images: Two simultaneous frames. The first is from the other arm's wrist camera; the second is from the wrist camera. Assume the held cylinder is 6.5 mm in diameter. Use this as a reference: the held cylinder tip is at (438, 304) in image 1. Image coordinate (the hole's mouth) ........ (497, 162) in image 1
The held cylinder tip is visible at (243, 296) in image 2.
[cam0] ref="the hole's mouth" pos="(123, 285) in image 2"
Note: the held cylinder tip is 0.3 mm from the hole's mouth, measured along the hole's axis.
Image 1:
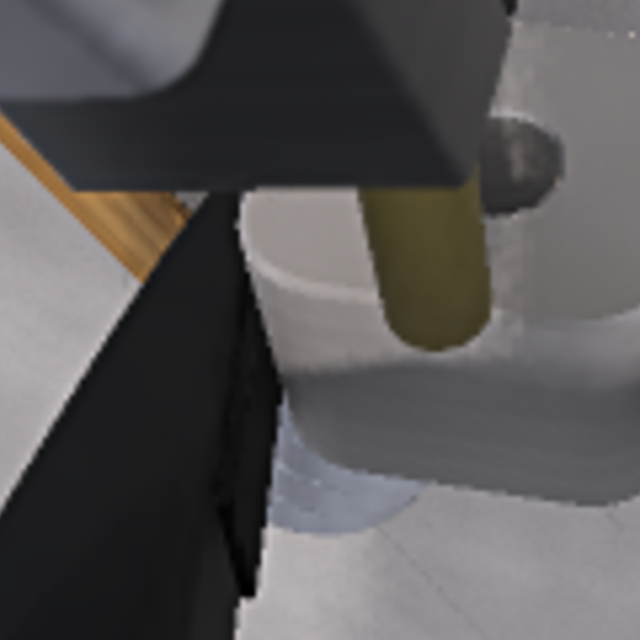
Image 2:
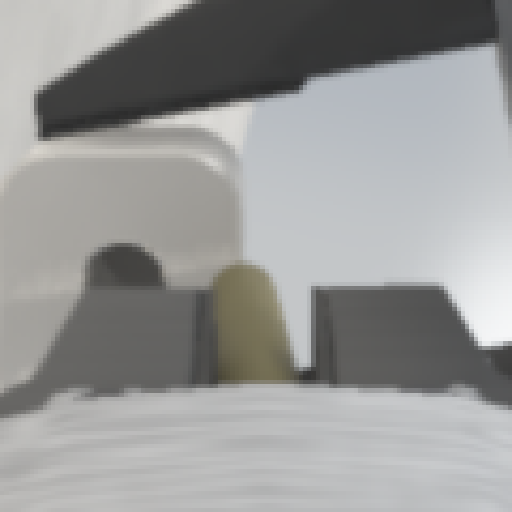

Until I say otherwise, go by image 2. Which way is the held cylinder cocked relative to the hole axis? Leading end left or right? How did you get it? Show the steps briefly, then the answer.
Leading end at (243, 296)
20 mm back along its center line: (251, 347)
If it were straight, that would be at (240, 347)
The difference has a component of 11.0 px right
At about 12.16 px/mm, that's 11.0 / 12.16 = 0.9 mm
Its tail end leans asin(0.9 / 20) = 3° that way, so its leading end points left
=> Left
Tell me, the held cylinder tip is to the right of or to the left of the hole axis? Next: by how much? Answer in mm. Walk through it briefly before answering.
Leading end at (243, 296), hole at (123, 285)
Gap along the axis ≈ 0.3 mm
Pushed straight in, it lands at (243, 295)
Its miss has a component of 119.4 px right
Scale that way ≈ 10.52 px/mm
Offset = 119.4 / 10.52 = 11.3 mm
=> 11.3 mm right
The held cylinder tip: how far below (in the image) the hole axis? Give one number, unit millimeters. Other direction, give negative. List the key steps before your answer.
Leading end at (243, 296), hole at (123, 285)
Gap along the axis ≈ 0.3 mm
Pushed straight in, it lands at (243, 295)
Its miss has a component of 10.5 px toward the bottom of the picture
Scale that way ≈ 10.39 px/mm
Offset = 10.5 / 10.39 = 1.0 mm
=> 1.0
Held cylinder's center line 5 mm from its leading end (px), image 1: (429, 256)
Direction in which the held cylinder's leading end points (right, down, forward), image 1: [0.03, 0.52, 0.85]
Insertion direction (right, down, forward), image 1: [0.02, 0.56, 0.83]
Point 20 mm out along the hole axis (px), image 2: (102, 334)
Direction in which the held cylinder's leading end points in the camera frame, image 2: [-0.04, -0.08, 1.00]
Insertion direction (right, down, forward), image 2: [0.00, -0.08, 1.00]
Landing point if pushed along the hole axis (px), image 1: (438, 307)
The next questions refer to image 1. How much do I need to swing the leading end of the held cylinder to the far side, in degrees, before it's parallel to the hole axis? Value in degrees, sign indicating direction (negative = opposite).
-2
